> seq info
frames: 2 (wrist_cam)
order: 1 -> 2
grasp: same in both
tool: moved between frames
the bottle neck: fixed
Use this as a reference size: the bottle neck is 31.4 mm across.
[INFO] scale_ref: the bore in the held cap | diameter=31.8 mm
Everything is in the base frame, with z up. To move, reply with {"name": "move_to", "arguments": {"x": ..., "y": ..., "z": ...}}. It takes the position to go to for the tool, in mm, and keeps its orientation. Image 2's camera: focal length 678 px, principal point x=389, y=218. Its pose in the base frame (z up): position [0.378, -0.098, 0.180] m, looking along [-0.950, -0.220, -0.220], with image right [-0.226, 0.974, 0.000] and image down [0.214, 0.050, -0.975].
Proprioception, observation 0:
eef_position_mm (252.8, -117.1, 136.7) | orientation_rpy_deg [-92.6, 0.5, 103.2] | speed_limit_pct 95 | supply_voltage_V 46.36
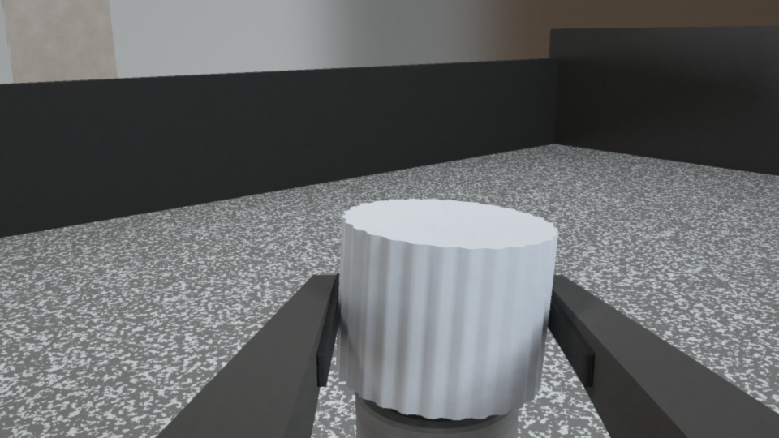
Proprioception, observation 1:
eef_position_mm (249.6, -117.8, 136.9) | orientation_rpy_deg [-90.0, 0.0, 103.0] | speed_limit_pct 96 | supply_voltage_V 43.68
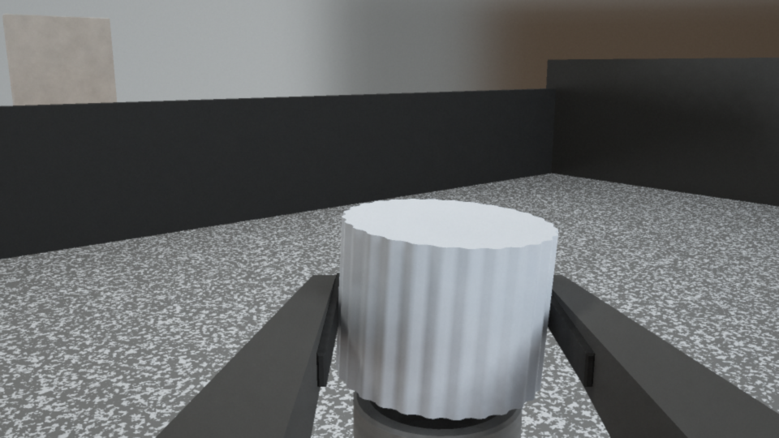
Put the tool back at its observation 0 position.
{"name": "move_to", "arguments": {"x": 252.8, "y": -117.1, "z": 136.7}}

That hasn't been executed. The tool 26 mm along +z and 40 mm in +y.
{"name": "move_to", "arguments": {"x": 249.6, "y": -77.8, "z": 162.9}}

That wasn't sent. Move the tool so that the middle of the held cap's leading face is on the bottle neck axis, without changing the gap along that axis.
{"name": "move_to", "arguments": {"x": 249.7, "y": -117.8, "z": 136.9}}
